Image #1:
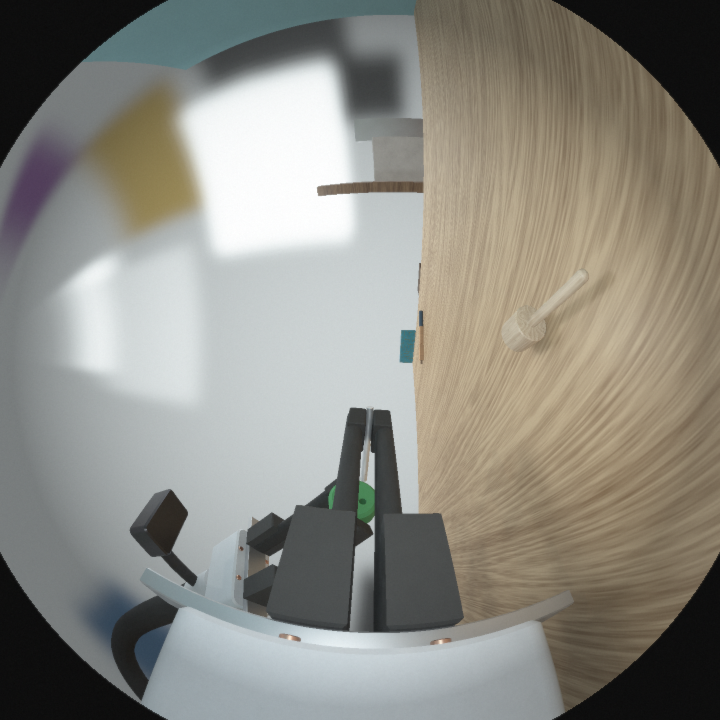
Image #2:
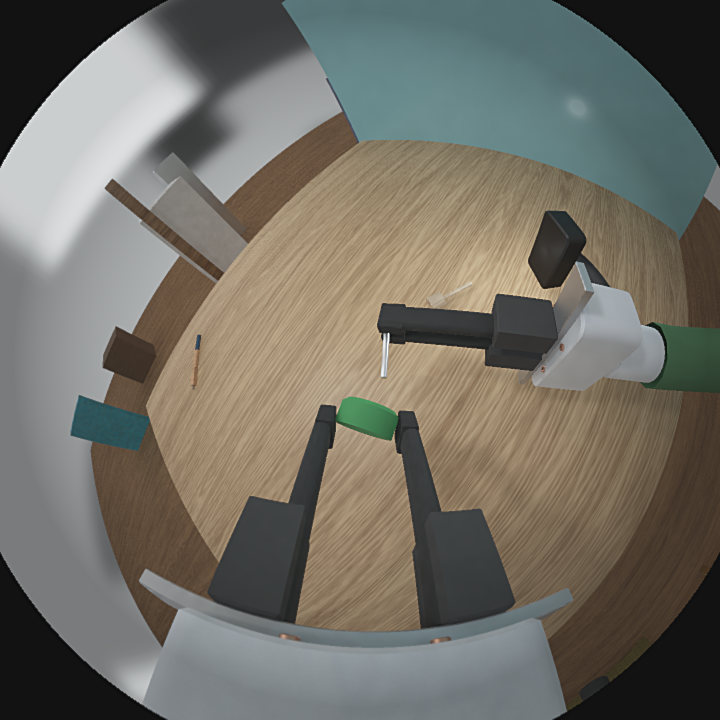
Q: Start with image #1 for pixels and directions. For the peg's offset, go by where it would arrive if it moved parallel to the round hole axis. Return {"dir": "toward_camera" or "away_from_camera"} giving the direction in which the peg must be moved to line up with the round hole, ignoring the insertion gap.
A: {"dir": "toward_camera"}
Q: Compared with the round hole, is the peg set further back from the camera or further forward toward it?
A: Further back
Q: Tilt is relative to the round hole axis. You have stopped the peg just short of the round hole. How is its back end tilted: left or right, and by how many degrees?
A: Left, 1.8°
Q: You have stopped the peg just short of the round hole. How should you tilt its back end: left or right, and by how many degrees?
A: Right, 1.8°
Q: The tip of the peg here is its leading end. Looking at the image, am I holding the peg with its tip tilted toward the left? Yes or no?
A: No
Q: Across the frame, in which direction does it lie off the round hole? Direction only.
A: left
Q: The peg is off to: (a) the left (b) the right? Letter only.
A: a
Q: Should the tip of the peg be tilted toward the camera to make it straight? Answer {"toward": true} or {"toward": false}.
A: {"toward": false}
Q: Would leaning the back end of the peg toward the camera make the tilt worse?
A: No
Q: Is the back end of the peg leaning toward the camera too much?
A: No
